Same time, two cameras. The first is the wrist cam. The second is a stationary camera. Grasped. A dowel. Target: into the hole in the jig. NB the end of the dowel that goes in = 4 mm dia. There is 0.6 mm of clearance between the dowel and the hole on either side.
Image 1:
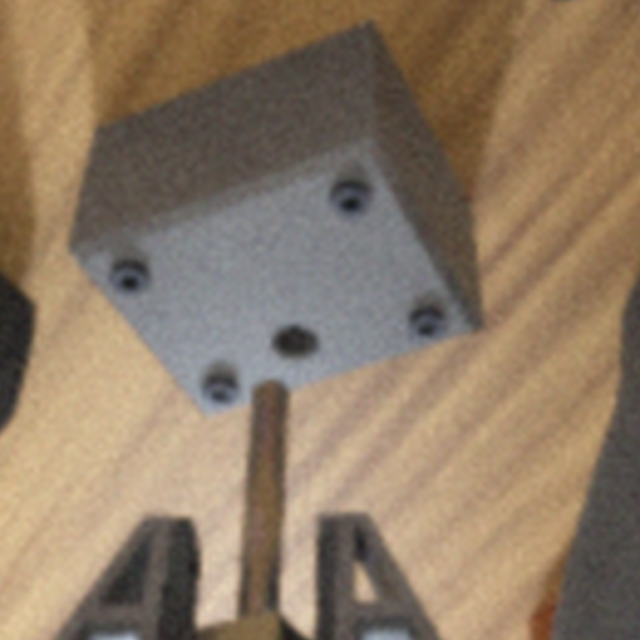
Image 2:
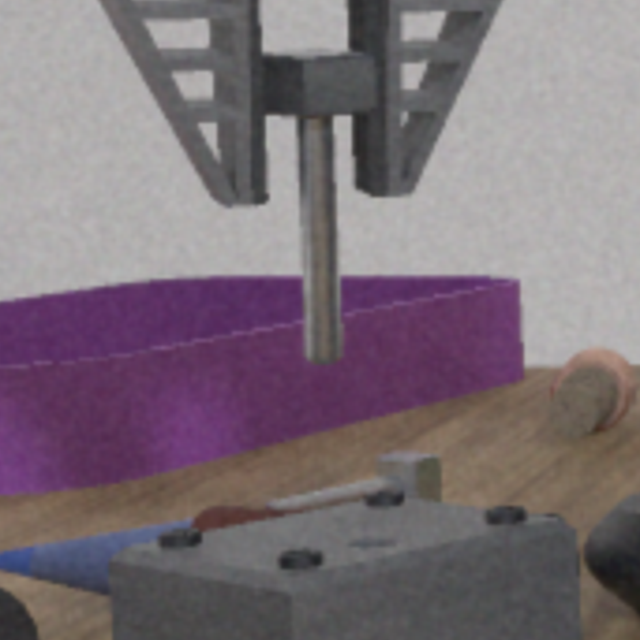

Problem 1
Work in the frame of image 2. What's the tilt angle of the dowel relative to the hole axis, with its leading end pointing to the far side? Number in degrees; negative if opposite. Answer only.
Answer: 5.3

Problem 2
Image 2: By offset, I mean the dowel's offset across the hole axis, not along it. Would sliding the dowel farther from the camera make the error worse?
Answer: Yes

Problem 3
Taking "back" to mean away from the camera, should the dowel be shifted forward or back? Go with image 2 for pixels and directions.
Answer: forward

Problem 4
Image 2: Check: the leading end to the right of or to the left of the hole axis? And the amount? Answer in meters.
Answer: 0.004 m left

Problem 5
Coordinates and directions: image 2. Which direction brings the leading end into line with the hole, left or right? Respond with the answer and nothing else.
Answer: Right
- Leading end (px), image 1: [271, 386]
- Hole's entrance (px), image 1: [295, 343]
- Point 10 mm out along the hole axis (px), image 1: [292, 406]
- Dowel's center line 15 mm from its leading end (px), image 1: [263, 512]
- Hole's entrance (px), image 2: [374, 542]
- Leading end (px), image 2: [324, 362]
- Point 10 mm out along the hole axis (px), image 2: [369, 451]
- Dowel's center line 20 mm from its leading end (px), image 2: [317, 185]
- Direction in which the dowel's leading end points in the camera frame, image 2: [0.00, 0.98, 0.18]
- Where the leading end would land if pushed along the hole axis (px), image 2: [333, 525]
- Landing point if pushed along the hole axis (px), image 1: [278, 265]
